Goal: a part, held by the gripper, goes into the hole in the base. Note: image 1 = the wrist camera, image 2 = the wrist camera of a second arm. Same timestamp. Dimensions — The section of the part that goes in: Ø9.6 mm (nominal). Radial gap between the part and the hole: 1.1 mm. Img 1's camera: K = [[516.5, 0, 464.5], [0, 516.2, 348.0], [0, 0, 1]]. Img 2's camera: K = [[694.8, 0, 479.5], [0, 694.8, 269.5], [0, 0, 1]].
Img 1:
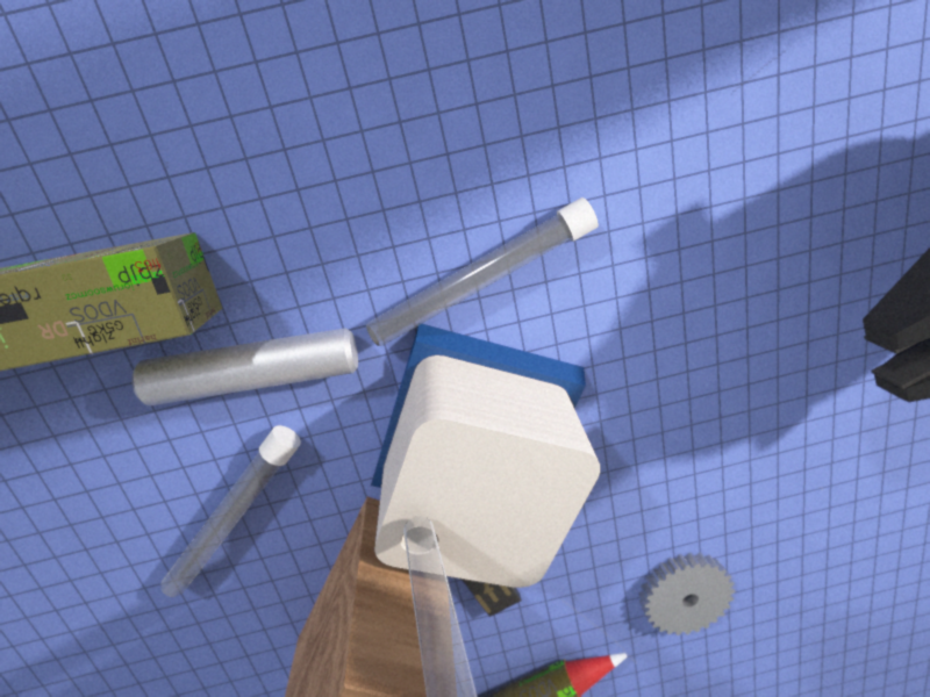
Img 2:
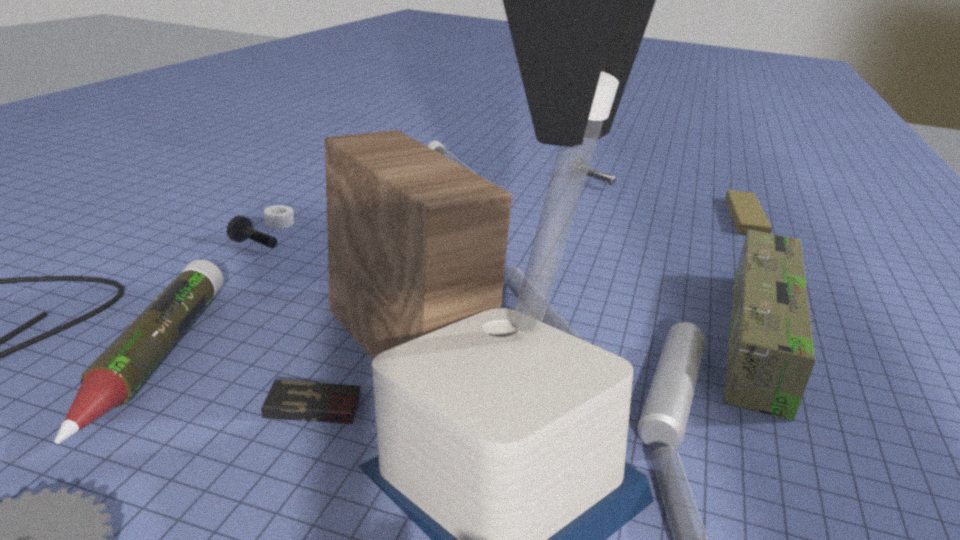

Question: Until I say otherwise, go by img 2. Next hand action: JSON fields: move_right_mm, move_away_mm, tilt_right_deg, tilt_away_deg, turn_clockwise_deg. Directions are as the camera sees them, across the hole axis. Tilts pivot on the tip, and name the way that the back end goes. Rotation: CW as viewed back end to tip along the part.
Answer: {"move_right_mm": -8.6, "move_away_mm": 4.3, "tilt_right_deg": -11, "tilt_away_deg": 14, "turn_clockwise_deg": 0}
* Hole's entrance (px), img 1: (419, 541)
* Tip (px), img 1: (418, 528)
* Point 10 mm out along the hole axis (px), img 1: (419, 565)
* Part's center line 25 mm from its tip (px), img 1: (427, 575)
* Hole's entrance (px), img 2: (500, 328)
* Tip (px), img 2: (526, 324)
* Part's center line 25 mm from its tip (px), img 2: (543, 264)
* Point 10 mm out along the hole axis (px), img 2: (500, 301)
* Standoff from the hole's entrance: 3.8 mm
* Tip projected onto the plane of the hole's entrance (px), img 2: (526, 334)
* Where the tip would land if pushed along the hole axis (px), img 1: (418, 519)
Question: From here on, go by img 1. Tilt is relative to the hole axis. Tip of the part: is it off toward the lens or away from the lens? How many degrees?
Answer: Away from the lens, 16°
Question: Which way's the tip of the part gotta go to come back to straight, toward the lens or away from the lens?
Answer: Toward
